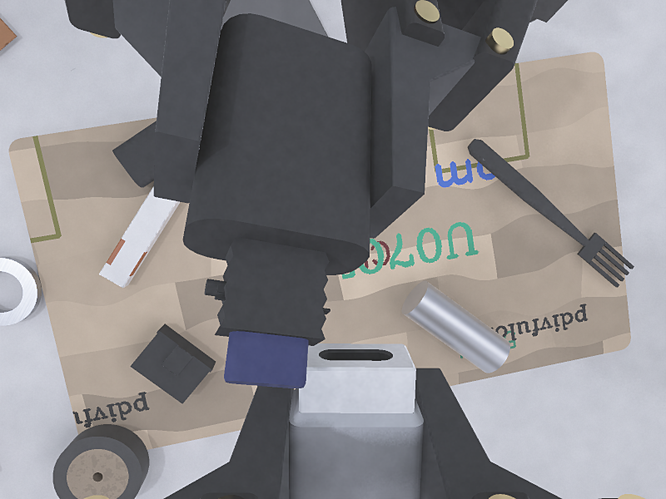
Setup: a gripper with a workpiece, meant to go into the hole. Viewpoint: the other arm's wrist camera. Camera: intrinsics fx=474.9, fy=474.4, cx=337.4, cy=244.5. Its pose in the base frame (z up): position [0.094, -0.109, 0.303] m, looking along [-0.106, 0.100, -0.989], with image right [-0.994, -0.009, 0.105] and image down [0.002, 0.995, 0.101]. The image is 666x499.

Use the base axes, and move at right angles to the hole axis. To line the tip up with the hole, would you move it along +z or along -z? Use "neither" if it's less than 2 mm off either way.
-z
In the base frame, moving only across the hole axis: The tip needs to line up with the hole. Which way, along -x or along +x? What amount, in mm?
13.8 mm -x
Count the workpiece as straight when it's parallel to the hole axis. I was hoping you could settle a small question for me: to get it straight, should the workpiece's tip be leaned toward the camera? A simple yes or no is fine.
No
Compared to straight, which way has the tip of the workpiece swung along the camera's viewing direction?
Toward the camera
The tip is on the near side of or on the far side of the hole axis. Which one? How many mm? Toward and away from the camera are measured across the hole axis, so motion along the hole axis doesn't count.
14.0 mm to the near side
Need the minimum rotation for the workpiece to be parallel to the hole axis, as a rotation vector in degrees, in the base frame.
[-32, 0, 5]
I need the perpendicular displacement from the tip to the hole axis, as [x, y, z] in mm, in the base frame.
[-13.8, -0.8, -13.2]
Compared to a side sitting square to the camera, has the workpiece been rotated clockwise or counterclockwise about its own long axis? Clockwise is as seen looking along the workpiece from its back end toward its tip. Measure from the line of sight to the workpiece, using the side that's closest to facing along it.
Counterclockwise
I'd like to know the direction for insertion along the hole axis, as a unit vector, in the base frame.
[0.00, 1.00, -0.06]
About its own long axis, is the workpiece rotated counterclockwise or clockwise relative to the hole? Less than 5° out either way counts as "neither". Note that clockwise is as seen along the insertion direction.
Counterclockwise
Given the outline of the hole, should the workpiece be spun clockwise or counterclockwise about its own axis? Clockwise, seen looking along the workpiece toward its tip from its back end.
Clockwise
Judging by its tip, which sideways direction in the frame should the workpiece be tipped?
Right
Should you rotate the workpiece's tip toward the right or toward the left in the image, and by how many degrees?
Toward the right, 3°
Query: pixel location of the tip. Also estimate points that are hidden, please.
(265, 384)
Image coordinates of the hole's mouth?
(355, 354)
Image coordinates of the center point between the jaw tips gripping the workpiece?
(285, 195)
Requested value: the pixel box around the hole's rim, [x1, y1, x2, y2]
[321, 350, 390, 359]
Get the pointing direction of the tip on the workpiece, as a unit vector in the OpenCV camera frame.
[-0.04, 0.92, -0.39]
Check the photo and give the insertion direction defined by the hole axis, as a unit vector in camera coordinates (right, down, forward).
[-0.02, 0.99, 0.16]
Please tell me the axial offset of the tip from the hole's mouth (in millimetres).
1.7
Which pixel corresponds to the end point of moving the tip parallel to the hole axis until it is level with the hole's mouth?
(265, 397)
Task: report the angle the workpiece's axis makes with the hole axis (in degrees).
33
